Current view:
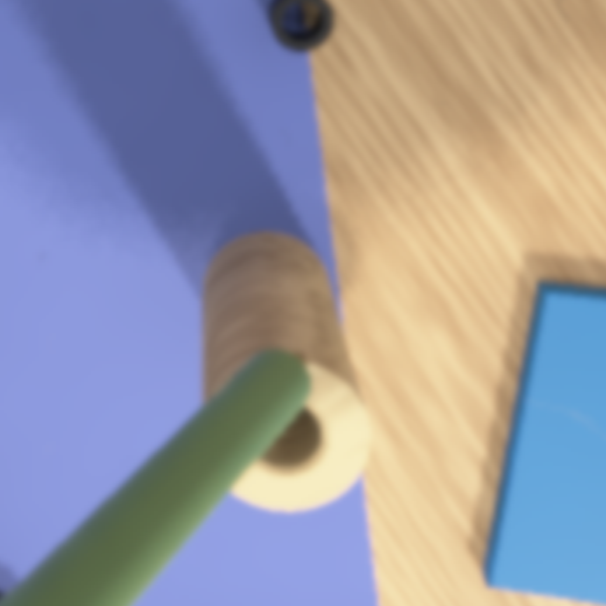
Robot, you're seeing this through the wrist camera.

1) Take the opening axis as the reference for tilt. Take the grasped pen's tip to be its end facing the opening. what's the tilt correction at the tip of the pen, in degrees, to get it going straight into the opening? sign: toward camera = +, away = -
+5°
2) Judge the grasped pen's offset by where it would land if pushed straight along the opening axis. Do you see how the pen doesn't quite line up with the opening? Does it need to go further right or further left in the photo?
It needs to go further left.
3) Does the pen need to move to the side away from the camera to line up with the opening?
Yes
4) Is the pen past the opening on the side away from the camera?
No
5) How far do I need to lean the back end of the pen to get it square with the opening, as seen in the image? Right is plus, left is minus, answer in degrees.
18°
